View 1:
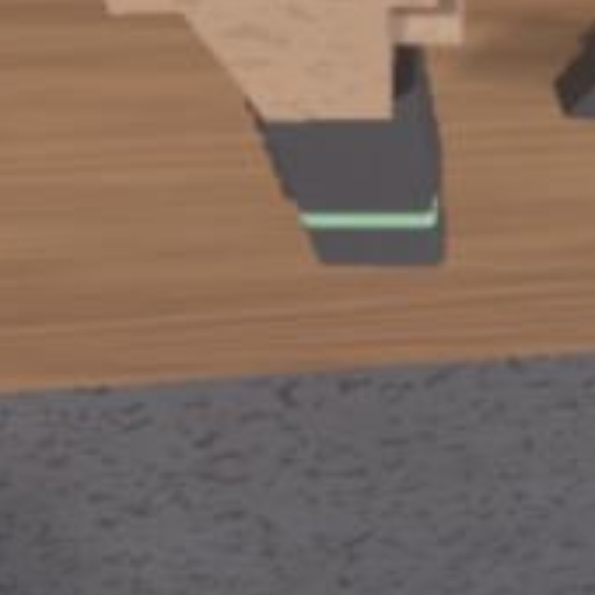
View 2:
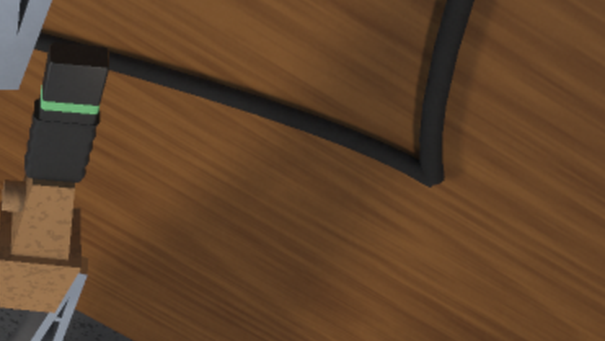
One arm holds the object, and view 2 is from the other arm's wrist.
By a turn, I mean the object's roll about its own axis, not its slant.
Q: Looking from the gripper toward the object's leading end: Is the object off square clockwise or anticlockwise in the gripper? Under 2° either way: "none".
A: Clockwise
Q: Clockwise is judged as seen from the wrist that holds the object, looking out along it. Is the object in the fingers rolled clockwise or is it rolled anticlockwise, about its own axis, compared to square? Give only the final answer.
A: Clockwise
